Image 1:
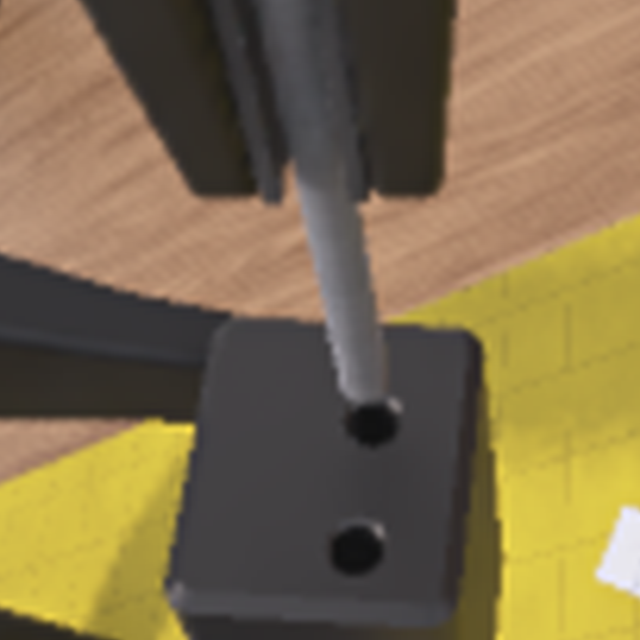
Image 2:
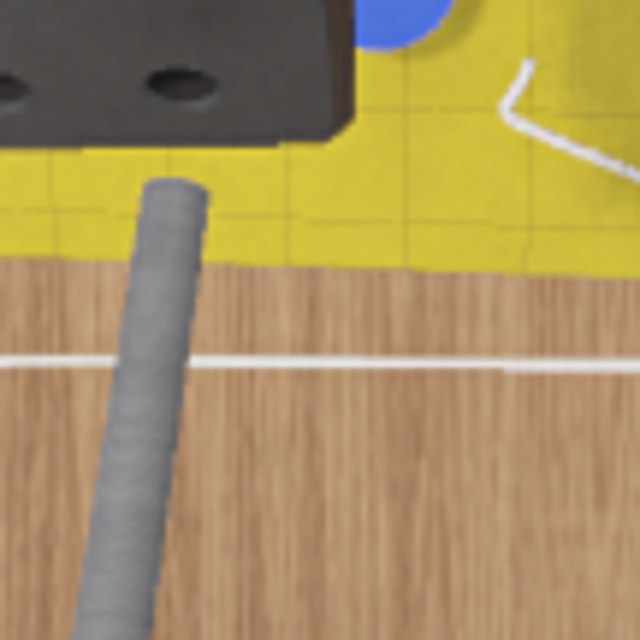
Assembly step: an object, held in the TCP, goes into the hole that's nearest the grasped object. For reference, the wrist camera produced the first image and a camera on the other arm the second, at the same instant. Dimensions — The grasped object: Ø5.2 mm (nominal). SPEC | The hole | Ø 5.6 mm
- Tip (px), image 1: [365, 380]
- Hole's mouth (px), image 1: [373, 420]
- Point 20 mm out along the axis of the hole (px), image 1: [354, 328]
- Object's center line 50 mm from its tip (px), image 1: [315, 128]
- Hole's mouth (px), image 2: [181, 90]
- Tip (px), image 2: [176, 192]
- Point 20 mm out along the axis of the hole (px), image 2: [166, 330]
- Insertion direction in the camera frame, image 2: [-0.01, -0.82, 0.57]
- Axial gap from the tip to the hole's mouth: 8.9 mm
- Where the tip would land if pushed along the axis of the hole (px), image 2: [182, 90]
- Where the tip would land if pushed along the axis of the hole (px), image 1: [373, 419]
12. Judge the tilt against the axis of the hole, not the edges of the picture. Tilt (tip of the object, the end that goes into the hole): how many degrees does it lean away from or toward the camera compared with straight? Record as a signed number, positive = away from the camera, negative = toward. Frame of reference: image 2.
-2°
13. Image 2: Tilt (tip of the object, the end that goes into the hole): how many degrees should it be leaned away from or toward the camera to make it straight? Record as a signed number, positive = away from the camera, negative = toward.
2°
